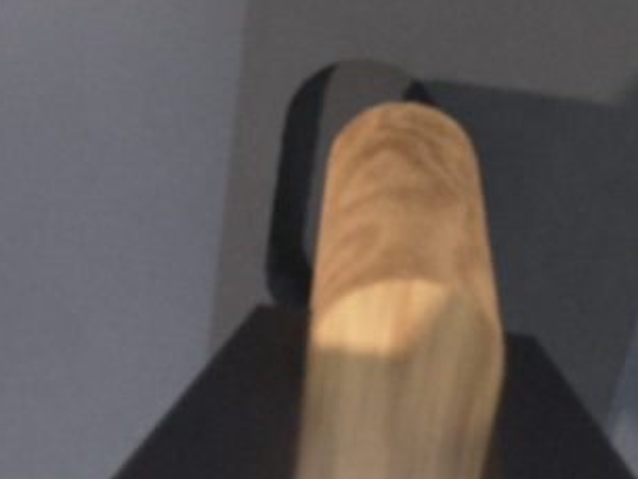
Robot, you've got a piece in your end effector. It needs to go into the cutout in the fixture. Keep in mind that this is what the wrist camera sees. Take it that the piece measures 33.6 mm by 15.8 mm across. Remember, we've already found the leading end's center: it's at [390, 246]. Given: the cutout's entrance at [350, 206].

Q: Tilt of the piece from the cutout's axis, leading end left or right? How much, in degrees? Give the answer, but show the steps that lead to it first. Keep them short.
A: Leading end at [390, 246]
30 mm back along its center line: [391, 398]
If it were straight, that would be at [391, 398]
The difference has a component of 0.0 px left
At about 11.07 px/mm, that's 0.0 / 11.07 = 0.0 mm
Its tail end leans asin(0.0 / 30) = 0° that way
So: 0°
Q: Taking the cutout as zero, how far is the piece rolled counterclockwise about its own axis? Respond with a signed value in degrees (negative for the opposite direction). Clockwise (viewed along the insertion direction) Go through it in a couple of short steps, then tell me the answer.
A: Across its leading end, its midline runs from [319, 237] to [461, 254]
Matched to the cutout, that would run from [319, 235] to [461, 256]
So it's rolled about 2° counterclockwise
So: +2
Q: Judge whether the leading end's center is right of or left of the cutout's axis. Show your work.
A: Leading end at [390, 246], cutout at [350, 206]
Gap along the axis ≈ 8.2 mm
Pushed straight in, it lands at [390, 213]
Its miss has a component of 40.6 px right
Scale that way ≈ 8.65 px/mm
Offset = 40.6 / 8.65 = 4.7 mm
So: right
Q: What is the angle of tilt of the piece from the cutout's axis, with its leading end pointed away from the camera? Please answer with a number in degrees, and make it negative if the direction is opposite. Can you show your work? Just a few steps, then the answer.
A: Leading end at [390, 246]
30 mm back along its center line: [391, 398]
If it were straight, that would be at [391, 398]
The difference has a component of 0.0 px toward the camera
At about 9.2 px/mm, that's 0.0 / 9.2 = 0.0 mm
Its tail end leans asin(0.0 / 30) = 0° that way
So: 0
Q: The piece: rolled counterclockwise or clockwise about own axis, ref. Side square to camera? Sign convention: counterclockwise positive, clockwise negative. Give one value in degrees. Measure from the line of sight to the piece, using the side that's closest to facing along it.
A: -8
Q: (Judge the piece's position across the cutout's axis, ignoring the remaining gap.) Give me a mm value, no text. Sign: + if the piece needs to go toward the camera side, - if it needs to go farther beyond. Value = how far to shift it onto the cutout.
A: 0.7
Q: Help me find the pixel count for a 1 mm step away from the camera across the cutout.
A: 7.9
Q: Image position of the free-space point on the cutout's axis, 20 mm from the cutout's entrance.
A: [345, 291]
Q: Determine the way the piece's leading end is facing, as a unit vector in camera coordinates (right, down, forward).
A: [0.00, -0.52, 0.85]
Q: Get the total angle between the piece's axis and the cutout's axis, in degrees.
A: 0
